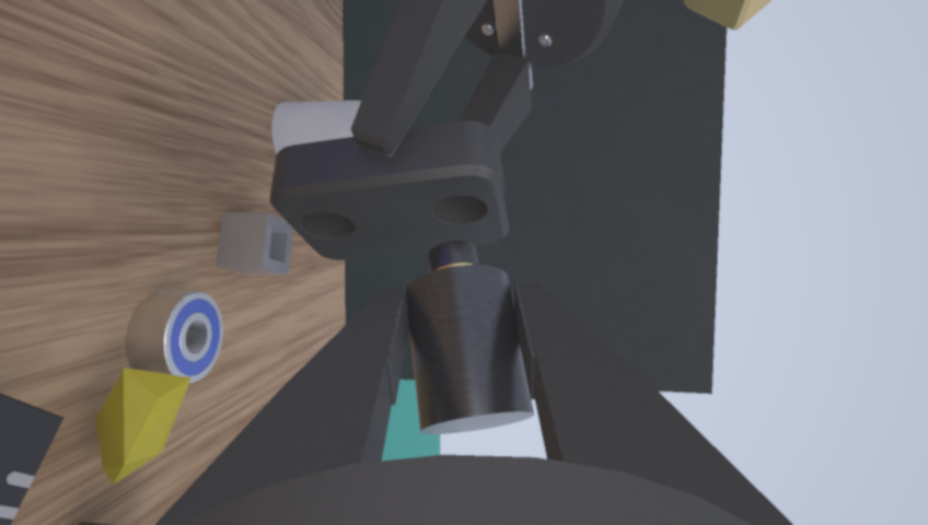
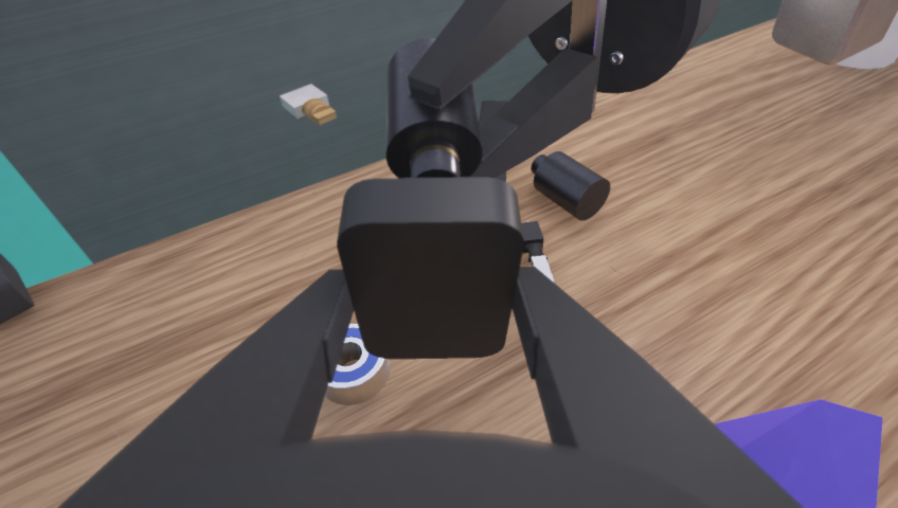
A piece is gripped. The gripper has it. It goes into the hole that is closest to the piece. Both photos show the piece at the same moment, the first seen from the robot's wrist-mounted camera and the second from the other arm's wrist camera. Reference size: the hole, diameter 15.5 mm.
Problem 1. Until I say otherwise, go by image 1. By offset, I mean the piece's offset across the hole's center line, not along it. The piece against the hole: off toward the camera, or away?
away
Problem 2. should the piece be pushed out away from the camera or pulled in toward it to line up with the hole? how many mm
pulled in toward the camera, 2 mm
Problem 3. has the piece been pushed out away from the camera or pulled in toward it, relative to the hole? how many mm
pushed out away from the camera, 2 mm
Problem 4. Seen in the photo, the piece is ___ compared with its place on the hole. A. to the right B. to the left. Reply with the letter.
B
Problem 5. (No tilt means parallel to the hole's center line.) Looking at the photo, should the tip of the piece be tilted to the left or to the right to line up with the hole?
To the right.
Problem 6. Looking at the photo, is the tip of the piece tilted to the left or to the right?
To the left.
